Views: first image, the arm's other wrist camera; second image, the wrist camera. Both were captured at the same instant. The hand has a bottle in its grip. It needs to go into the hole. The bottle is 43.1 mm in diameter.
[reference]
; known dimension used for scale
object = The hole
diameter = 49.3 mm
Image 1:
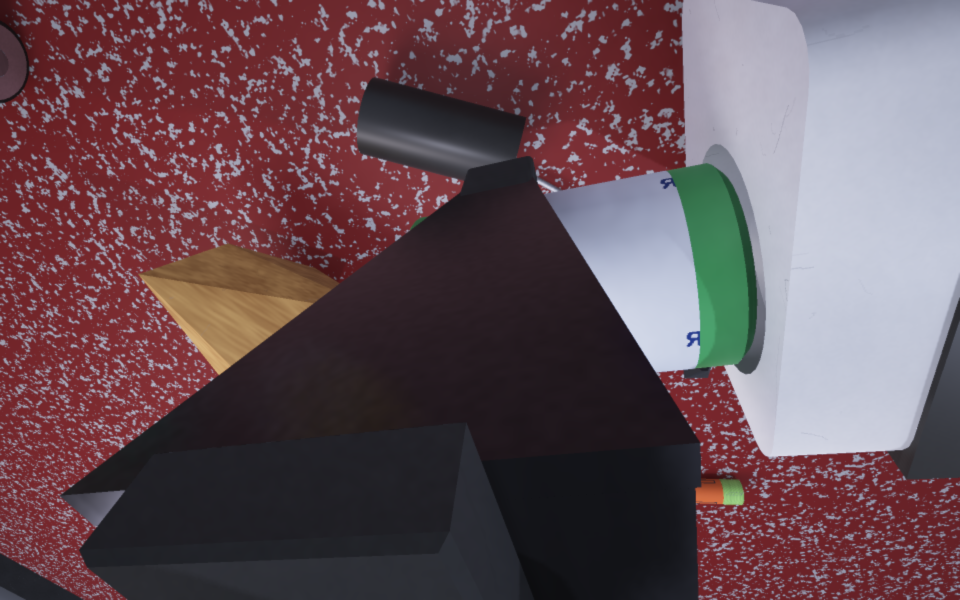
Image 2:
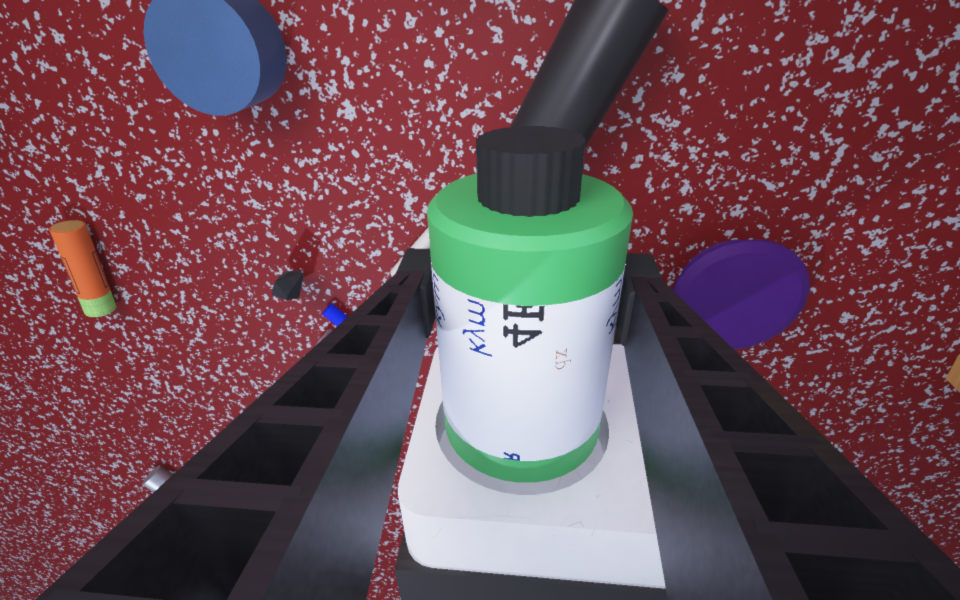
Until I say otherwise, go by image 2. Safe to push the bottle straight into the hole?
Yes. It's lined up and straight, so guide it straight in.
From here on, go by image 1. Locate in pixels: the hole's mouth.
[725, 260]
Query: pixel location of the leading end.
[726, 263]
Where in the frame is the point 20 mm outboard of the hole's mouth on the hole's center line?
[629, 273]
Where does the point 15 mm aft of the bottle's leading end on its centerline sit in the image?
[652, 273]
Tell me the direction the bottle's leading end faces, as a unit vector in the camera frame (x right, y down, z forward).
[0.96, -0.14, -0.25]
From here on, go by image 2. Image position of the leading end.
[520, 422]
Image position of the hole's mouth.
[520, 420]
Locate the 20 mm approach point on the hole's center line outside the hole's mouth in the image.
[522, 366]
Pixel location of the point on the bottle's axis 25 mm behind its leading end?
[523, 354]
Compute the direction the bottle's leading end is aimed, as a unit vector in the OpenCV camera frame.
[0.03, 0.85, 0.53]
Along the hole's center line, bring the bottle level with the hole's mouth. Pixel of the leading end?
[520, 423]
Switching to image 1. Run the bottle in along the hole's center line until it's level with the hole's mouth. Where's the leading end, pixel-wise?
[726, 262]
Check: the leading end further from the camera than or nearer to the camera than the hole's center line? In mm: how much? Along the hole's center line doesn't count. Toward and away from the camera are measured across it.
1.0 mm nearer
